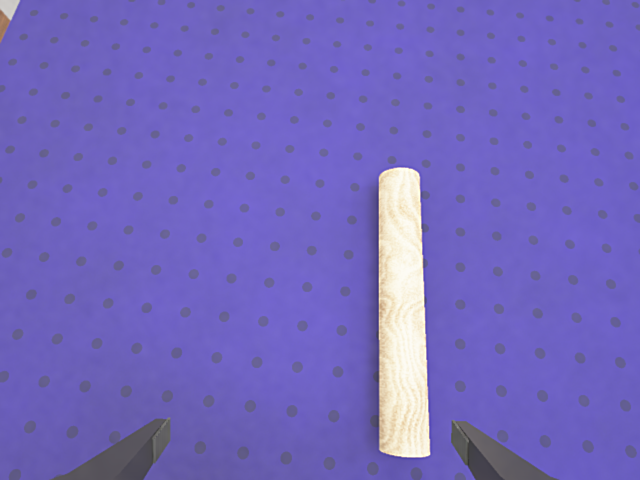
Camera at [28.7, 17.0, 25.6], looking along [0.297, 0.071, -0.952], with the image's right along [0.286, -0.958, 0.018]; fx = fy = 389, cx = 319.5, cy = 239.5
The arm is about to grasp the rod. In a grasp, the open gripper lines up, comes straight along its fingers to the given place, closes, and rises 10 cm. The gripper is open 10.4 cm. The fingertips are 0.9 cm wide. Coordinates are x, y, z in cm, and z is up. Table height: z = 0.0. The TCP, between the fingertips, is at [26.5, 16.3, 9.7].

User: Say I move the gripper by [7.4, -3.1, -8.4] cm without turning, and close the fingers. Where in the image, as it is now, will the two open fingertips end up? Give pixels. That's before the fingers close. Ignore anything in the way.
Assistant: [310, 298] and [475, 300]

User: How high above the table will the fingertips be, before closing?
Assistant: 1.3 cm

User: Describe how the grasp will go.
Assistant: It's held firmly, and lifts cleanly.
